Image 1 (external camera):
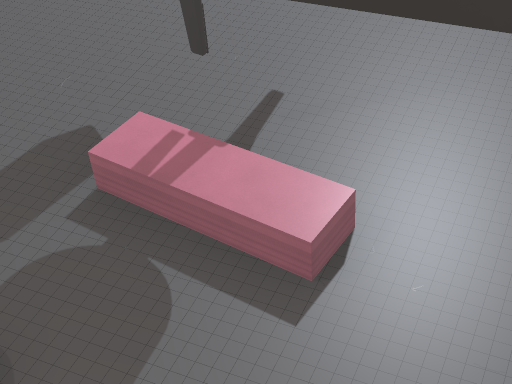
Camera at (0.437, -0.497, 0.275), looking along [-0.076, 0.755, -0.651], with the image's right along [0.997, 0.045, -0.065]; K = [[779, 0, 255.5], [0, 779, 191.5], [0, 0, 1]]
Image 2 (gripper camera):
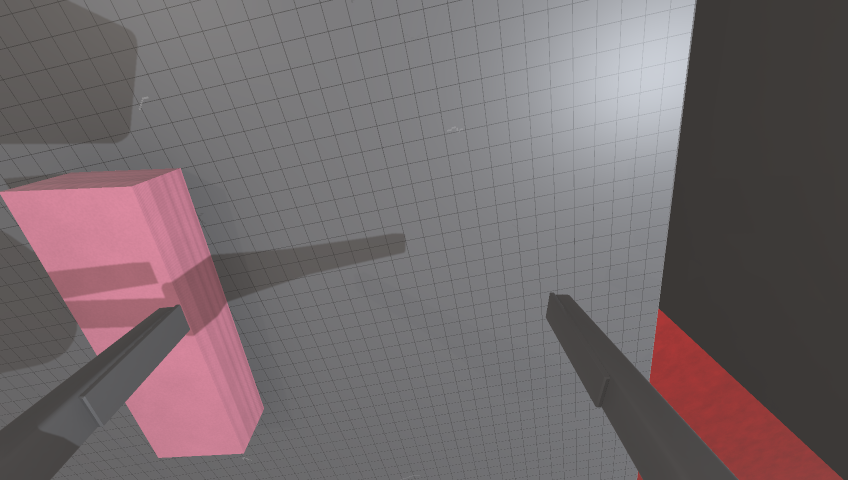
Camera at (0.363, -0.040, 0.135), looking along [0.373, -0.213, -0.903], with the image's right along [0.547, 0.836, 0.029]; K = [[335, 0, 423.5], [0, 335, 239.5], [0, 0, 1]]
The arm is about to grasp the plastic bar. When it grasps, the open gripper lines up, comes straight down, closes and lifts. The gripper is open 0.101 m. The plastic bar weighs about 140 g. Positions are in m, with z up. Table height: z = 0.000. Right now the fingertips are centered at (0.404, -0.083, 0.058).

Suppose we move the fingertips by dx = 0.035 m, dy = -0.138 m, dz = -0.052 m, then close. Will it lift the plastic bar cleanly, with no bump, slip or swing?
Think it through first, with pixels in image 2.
Open fingertips: (123, 414) and (310, 407)
Their height above the table: 0.006 m
Way in: clear.
The fingers overlap it by 0.019 m from their tips.
Width at the pads: 0.042 m
Once gripped, the pads press on it head-on.
Weight: about 140 g
Center of mass: (168, 330), 0.062 m horizontally from the middle of where it's gripped
The pads can hold that.
Answer: Yes.

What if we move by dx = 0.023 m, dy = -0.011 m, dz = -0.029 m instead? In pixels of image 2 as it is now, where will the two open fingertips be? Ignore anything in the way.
(260, 323) and (519, 314)

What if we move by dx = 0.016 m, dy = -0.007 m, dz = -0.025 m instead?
(251, 311) and (524, 302)
